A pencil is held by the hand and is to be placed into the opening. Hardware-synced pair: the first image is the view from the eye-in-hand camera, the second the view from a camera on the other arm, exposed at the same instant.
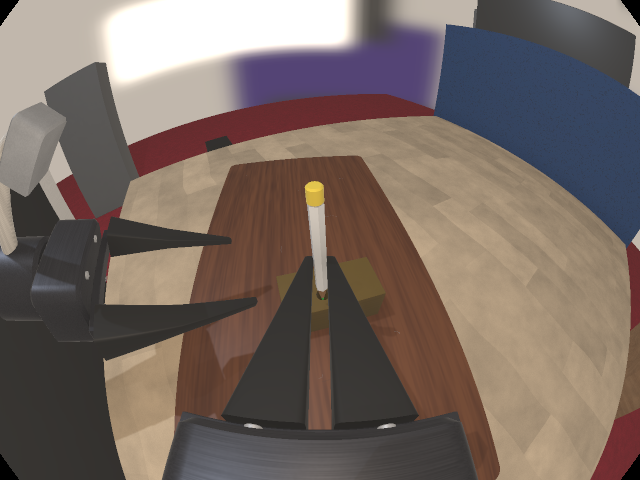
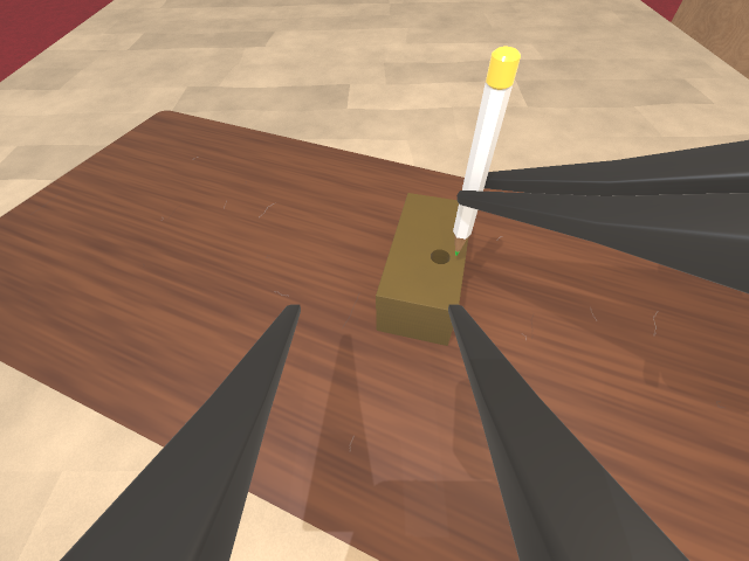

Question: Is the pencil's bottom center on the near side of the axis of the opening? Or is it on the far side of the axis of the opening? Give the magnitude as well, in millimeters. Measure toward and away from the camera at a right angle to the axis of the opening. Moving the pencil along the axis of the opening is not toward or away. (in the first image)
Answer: 8.8 mm to the near side
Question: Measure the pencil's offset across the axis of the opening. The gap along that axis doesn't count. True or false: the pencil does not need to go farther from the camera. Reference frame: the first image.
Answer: False
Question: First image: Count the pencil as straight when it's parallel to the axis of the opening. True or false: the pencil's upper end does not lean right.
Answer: true
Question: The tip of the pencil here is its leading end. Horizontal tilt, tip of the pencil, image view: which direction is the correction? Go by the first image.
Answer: Left
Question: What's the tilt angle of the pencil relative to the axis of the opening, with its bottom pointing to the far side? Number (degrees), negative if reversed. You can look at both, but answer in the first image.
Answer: 0.9
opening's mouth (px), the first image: (323, 294)
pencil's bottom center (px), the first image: (322, 299)
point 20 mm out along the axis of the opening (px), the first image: (323, 280)
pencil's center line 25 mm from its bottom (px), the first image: (321, 281)
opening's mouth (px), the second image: (440, 256)
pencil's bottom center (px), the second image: (456, 255)
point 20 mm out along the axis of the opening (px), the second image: (445, 231)
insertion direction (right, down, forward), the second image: [0.02, 0.61, 0.79]
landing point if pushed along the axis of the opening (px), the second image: (454, 262)
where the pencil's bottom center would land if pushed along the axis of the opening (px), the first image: (322, 303)
